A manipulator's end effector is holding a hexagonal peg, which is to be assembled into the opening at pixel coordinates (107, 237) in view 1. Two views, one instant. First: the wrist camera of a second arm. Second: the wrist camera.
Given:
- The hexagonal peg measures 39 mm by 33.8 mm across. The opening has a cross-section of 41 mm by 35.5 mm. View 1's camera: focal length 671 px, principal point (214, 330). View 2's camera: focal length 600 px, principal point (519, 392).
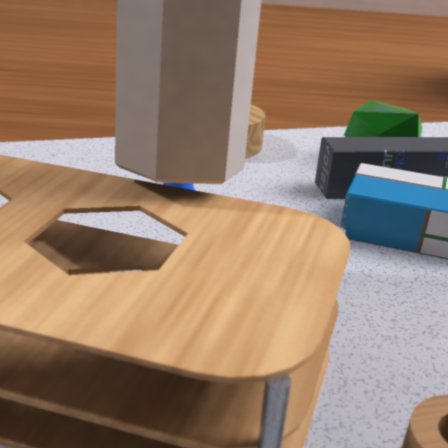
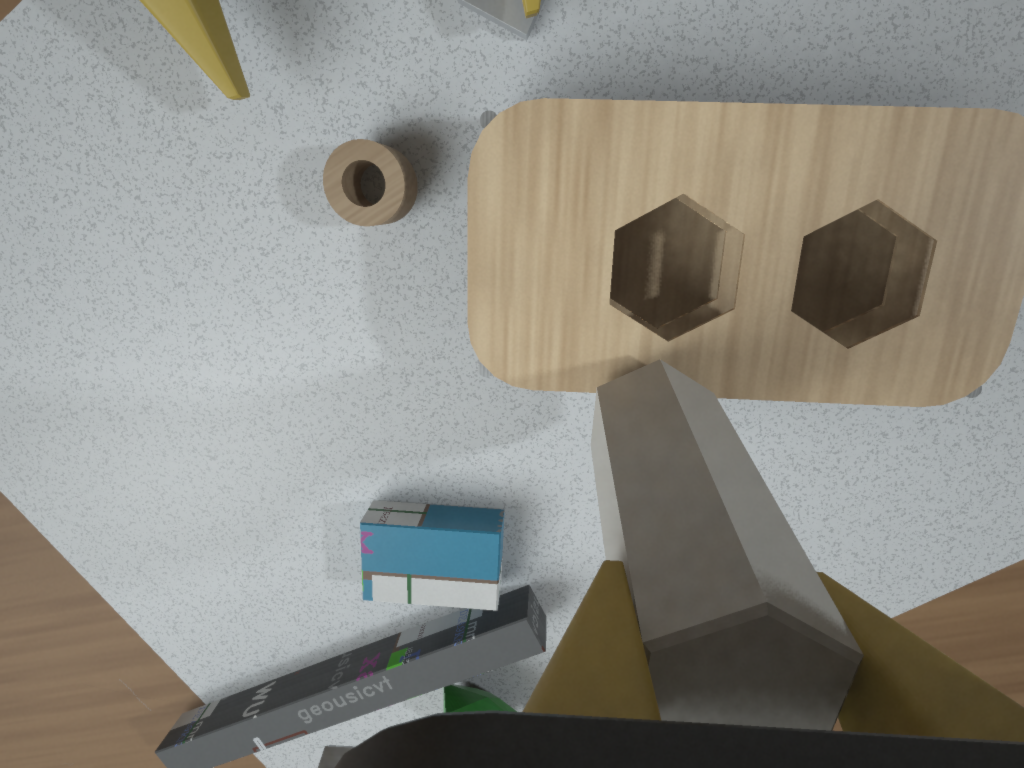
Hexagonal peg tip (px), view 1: (180, 169)
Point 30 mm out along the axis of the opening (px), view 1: (103, 117)
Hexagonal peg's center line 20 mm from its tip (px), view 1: (184, 99)
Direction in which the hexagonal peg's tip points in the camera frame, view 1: [-0.08, 0.89, 0.44]
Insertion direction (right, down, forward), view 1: [-0.06, 0.82, 0.57]
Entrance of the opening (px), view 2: (675, 270)
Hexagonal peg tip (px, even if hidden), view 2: (650, 417)
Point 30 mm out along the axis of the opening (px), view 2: (700, 284)
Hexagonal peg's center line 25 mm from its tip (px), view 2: (665, 464)
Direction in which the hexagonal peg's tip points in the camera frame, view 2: [0.04, -0.44, 0.90]
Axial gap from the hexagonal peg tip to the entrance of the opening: 0.29 cm
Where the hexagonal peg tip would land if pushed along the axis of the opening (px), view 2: (648, 414)
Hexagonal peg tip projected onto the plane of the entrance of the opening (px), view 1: (180, 178)
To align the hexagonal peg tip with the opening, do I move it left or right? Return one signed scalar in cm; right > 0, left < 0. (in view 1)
-1.97
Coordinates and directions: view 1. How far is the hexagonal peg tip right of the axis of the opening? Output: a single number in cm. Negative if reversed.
1.97
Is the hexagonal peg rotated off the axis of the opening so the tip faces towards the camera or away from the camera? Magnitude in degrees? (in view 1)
8.4° towards
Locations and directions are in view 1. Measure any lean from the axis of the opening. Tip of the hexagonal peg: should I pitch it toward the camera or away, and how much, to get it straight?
Away, 8.4°
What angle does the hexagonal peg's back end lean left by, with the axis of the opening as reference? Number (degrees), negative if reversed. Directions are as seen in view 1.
-2.2
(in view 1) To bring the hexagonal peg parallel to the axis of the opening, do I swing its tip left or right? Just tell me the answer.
Right
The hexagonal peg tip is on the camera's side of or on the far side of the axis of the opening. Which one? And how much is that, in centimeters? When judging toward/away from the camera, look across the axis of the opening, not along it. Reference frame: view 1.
3.85 cm to the far side
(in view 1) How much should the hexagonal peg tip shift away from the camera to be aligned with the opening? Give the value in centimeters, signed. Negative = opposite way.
-3.85
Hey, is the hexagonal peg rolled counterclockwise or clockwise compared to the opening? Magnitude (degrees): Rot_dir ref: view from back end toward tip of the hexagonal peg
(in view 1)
0.9° clockwise
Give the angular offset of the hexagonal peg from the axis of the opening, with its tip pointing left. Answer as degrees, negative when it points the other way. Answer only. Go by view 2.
0.9
